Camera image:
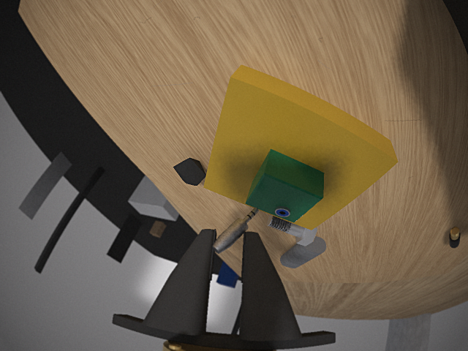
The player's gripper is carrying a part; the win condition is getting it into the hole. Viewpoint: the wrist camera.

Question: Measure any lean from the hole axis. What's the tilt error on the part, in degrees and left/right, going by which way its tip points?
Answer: 24° right
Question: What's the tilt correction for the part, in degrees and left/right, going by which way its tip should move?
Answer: 24° left
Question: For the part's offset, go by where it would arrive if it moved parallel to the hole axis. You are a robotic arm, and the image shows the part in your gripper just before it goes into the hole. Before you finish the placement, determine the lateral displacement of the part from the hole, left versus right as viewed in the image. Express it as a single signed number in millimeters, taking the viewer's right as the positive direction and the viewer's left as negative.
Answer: -16.3 mm
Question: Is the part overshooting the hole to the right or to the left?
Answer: left
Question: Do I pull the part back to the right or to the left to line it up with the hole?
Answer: right
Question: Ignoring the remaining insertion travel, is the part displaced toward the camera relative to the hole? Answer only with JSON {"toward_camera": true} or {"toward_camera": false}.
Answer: {"toward_camera": true}
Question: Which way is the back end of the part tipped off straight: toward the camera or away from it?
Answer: The back end is tipped toward the camera.
